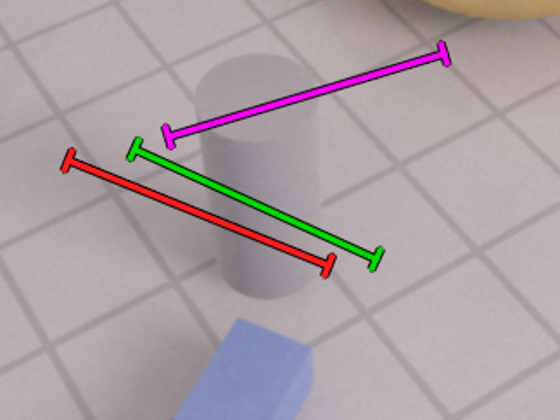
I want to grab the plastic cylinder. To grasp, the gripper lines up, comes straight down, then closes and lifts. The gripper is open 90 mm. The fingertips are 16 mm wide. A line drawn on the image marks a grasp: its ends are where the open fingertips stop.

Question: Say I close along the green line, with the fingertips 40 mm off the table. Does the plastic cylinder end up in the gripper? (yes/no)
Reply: yes
